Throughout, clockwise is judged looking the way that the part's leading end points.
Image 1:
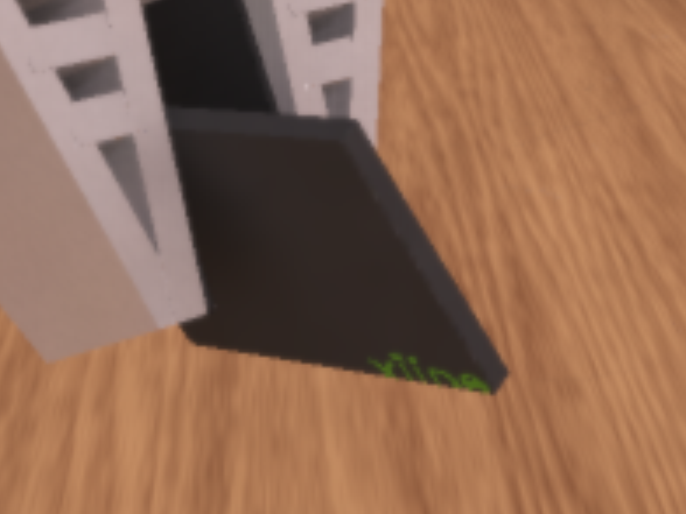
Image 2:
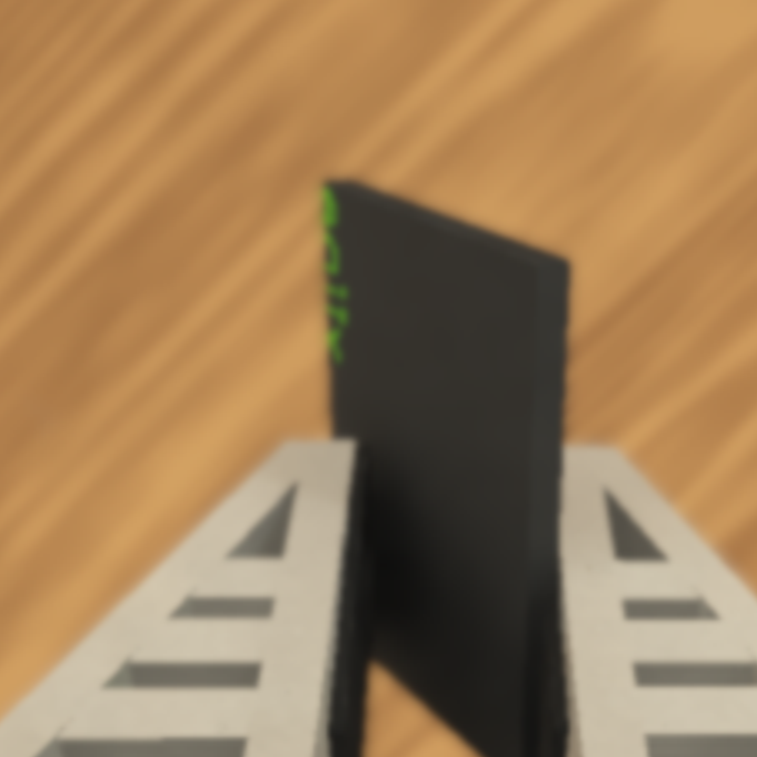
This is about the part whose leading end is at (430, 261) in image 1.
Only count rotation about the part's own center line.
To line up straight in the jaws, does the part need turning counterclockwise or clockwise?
counterclockwise

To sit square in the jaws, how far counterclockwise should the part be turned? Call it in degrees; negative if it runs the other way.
31

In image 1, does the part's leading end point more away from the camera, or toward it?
toward
